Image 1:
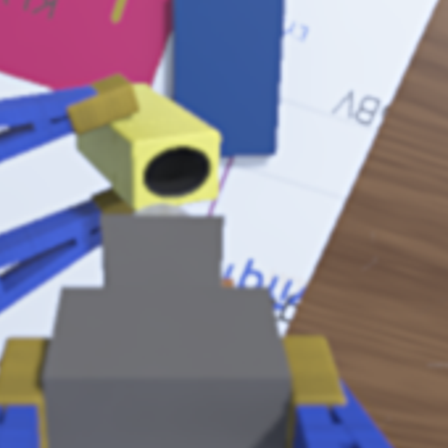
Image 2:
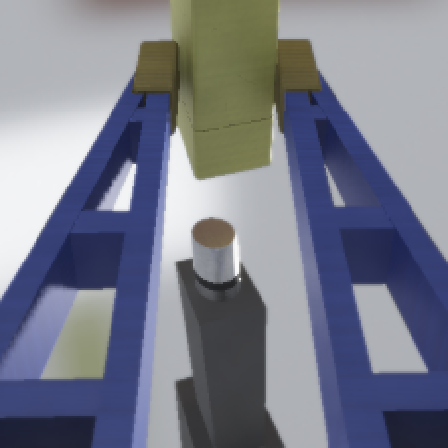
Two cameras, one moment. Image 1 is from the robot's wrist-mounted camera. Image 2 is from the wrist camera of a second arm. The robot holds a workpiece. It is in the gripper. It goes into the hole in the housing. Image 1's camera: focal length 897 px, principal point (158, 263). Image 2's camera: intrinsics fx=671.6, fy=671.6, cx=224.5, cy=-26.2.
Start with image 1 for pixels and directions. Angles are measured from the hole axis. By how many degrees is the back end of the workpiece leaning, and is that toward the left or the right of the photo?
21°, toward the left.

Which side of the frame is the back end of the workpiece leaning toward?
Left

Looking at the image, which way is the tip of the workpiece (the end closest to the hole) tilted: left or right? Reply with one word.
right

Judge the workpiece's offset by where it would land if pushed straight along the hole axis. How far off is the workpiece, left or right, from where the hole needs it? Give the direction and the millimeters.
8.4 mm left

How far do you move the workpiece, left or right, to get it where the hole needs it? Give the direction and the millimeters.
8.4 mm right

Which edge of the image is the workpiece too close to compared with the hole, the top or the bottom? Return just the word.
bottom
